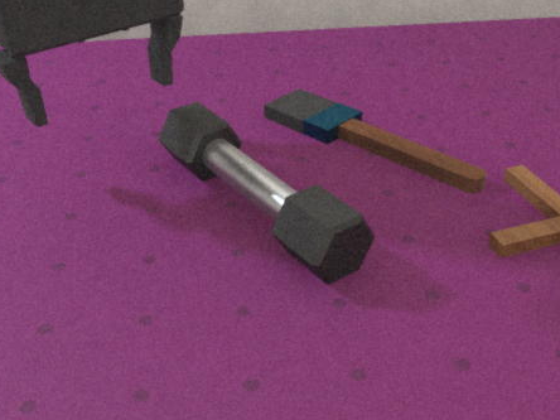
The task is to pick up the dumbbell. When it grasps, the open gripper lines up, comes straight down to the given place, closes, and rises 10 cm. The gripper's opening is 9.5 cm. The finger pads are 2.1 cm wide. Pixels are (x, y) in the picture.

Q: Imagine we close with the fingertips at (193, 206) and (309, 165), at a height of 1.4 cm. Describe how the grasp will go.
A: It's held firmly, and lifts cleanly.
